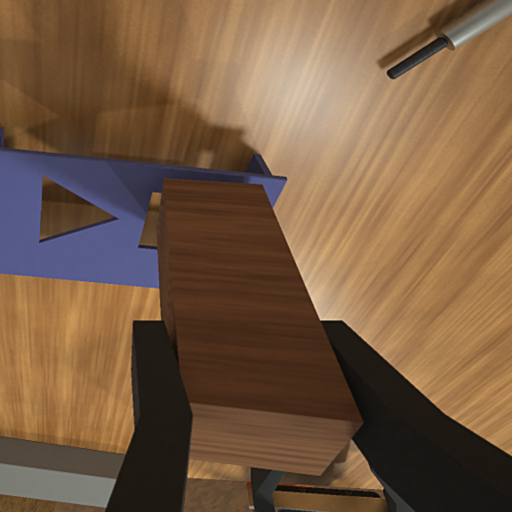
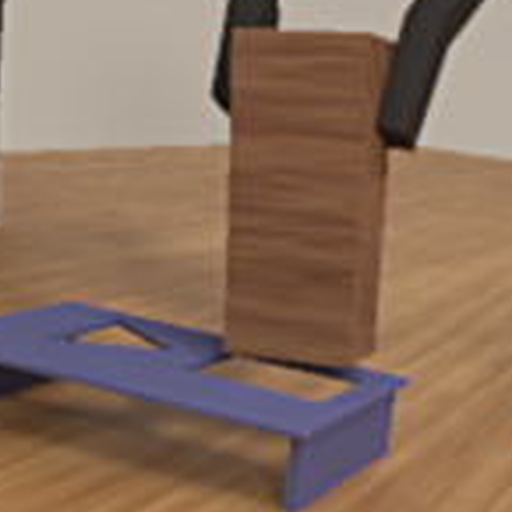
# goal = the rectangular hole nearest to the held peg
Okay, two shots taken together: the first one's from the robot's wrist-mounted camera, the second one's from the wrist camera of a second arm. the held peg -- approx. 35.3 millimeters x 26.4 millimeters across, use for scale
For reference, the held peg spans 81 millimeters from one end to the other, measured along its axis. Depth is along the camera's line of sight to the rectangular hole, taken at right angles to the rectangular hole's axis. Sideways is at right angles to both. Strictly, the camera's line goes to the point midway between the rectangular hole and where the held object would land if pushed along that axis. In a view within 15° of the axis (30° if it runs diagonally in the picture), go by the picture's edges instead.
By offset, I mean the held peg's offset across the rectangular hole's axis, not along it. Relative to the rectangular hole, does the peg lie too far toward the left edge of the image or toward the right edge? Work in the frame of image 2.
It lies too far toward the right edge.
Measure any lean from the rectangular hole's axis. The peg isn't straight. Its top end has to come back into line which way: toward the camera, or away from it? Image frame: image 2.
toward
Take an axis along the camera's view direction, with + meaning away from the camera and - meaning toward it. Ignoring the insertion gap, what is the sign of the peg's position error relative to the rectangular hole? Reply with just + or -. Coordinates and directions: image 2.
+
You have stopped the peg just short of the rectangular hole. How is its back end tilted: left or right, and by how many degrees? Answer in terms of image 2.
Left, 3.7°
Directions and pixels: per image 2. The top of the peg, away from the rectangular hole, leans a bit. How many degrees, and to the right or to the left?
3.7° to the left
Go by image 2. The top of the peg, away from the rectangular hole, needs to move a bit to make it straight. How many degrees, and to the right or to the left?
3.7° to the right
